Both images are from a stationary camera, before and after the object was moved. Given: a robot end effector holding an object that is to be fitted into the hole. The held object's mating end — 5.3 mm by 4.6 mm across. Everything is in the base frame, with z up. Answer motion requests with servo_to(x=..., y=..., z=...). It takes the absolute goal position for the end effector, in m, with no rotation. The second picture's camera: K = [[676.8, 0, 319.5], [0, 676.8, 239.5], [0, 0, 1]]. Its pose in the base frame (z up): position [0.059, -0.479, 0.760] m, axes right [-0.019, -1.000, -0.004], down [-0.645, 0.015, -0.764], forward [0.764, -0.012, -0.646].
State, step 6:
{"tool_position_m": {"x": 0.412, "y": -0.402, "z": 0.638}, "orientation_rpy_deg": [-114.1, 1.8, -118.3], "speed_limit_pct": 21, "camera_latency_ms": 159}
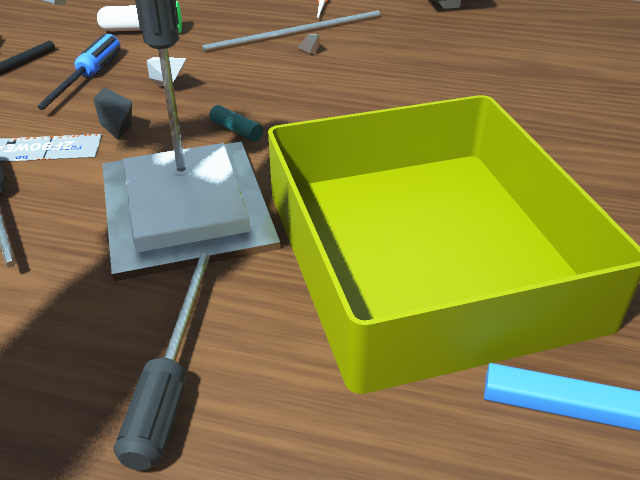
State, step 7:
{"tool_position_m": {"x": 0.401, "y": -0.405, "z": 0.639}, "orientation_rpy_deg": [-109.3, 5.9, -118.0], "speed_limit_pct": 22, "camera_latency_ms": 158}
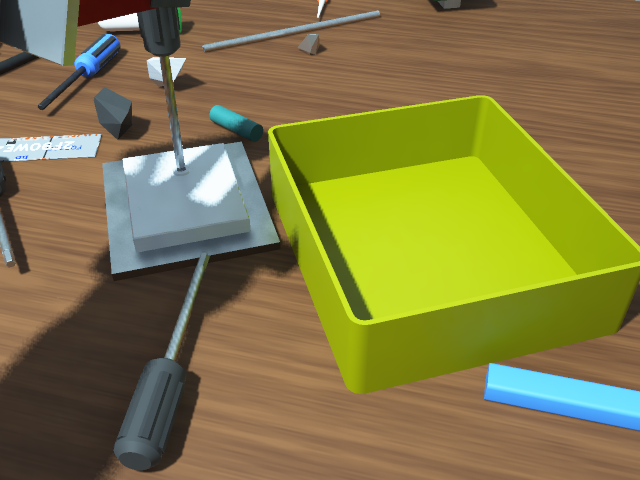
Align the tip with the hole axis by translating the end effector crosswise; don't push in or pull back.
servo_to(x=0.401, y=-0.405, z=0.639)
